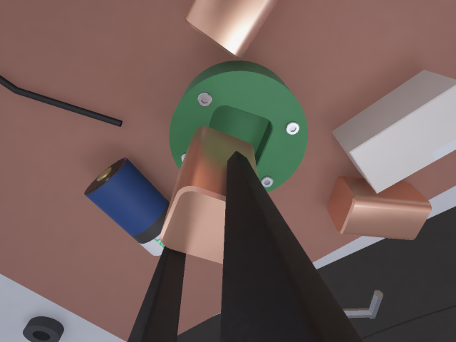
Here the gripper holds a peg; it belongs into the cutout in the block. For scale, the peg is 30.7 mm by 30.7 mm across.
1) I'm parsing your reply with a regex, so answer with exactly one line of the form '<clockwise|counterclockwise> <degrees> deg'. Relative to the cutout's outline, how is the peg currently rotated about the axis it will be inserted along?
clockwise 4 deg
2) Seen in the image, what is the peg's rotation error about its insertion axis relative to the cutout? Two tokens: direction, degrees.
clockwise 4
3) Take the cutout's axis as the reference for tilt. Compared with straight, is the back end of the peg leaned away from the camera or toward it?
Away from the camera
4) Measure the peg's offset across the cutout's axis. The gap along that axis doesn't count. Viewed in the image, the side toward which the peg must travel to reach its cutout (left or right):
Right
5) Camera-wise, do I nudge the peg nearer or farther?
nearer
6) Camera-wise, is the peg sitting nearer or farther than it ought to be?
farther
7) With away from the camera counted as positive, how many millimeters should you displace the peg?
-5.8 mm
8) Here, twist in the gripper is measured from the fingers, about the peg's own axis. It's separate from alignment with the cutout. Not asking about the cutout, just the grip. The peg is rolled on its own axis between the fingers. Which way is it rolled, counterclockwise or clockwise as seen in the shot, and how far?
Counterclockwise, 15°
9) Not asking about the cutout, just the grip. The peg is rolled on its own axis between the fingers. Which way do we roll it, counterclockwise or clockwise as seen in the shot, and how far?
Clockwise, 15°
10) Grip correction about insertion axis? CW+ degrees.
+15°
